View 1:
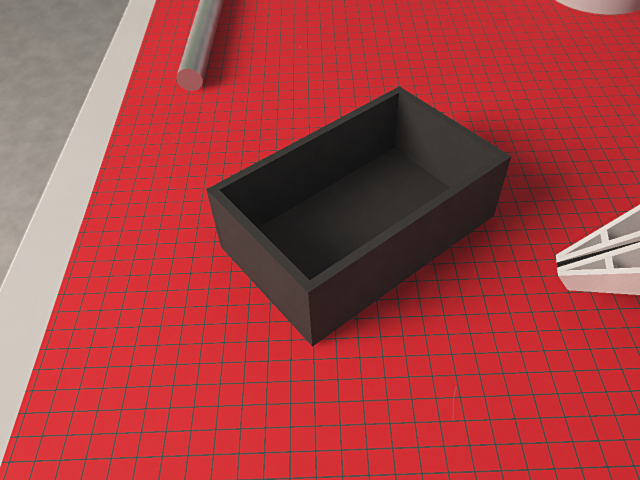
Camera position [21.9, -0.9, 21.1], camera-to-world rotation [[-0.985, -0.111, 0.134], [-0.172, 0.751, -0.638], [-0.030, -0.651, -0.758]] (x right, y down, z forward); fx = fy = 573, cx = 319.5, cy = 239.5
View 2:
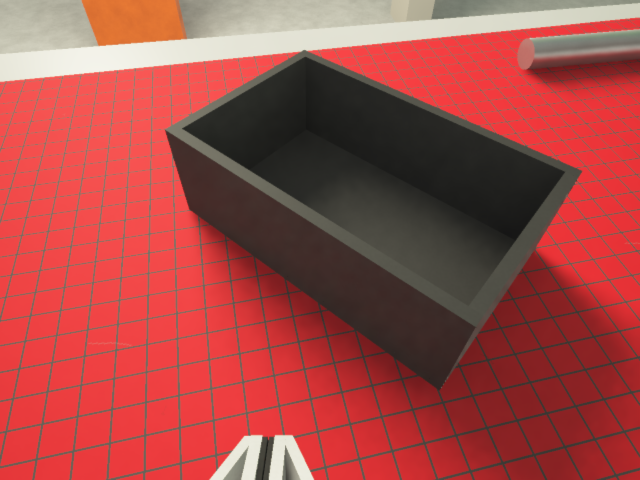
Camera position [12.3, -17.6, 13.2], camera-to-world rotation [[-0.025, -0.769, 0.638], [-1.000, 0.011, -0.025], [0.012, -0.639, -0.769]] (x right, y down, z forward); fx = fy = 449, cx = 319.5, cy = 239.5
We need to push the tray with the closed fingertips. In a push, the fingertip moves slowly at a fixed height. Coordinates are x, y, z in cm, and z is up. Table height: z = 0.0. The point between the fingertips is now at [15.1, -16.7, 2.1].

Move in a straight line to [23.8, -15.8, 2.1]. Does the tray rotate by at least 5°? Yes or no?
Yes
